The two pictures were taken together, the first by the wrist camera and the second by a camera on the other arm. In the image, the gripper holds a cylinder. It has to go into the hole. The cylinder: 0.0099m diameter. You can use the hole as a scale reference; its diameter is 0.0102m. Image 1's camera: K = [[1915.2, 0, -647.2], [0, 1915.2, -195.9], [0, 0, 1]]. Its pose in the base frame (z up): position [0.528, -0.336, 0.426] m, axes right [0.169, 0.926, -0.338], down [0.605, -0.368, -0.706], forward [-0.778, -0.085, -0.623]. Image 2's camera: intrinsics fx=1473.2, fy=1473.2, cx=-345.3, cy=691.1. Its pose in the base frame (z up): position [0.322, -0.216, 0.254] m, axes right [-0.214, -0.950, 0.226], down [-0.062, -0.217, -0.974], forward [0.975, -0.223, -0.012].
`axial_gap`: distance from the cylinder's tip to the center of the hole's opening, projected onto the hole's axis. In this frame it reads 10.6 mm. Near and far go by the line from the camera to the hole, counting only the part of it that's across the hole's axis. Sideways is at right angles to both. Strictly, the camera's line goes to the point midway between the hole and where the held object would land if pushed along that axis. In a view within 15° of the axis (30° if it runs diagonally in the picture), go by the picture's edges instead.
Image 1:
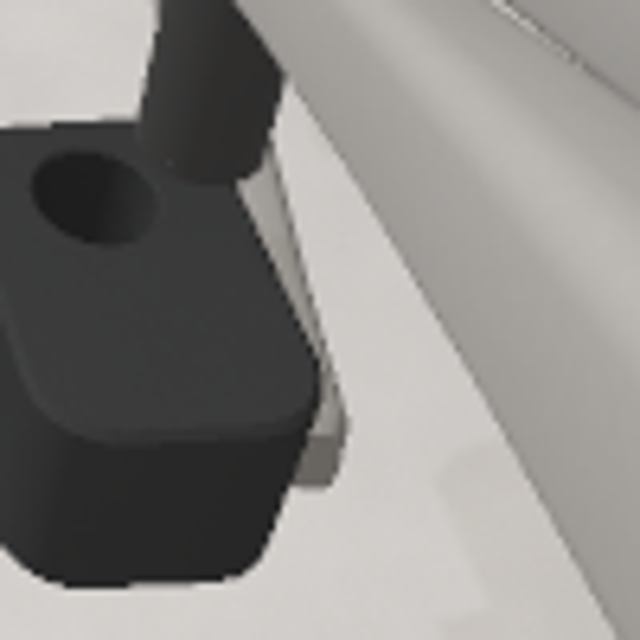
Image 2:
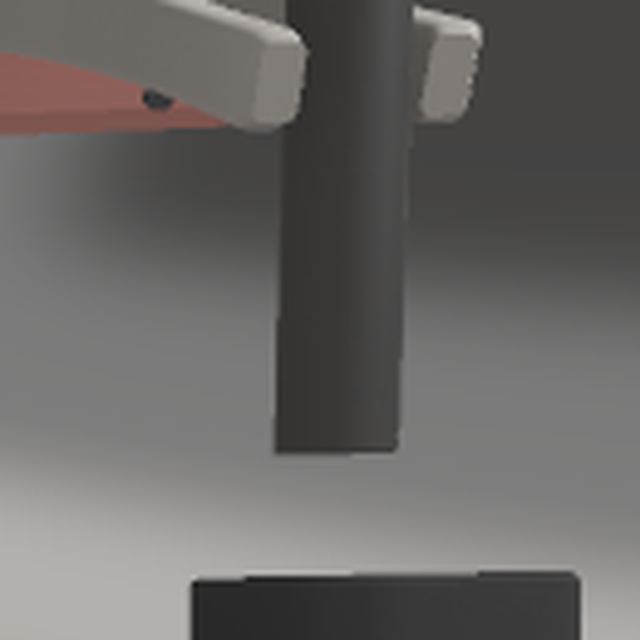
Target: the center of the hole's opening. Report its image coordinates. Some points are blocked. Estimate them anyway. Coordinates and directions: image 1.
(96, 195)
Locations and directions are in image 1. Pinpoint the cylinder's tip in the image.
(199, 140)
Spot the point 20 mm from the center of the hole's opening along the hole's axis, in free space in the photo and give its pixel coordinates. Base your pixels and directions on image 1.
(133, 33)
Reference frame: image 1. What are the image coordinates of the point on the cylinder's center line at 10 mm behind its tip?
(221, 51)
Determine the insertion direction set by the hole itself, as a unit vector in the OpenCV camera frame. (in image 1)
[0.10, 0.78, 0.62]
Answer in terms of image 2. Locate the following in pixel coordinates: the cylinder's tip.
(335, 453)
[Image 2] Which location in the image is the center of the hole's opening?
(420, 573)
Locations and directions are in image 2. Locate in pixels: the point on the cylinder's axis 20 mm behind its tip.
(342, 215)
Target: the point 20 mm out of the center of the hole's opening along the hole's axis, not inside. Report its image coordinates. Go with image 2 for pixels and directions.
(423, 334)
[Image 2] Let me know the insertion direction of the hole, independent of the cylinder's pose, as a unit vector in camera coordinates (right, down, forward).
[0.02, 1.00, 0.07]
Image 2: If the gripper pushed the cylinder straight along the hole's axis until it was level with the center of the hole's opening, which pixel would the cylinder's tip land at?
(333, 575)
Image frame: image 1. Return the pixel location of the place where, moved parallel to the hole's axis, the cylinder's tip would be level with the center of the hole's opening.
(177, 223)
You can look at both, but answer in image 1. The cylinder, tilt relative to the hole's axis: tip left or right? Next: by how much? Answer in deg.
1° right
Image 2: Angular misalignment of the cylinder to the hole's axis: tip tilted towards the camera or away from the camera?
away
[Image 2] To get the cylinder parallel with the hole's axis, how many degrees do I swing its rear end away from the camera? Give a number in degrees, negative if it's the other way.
3
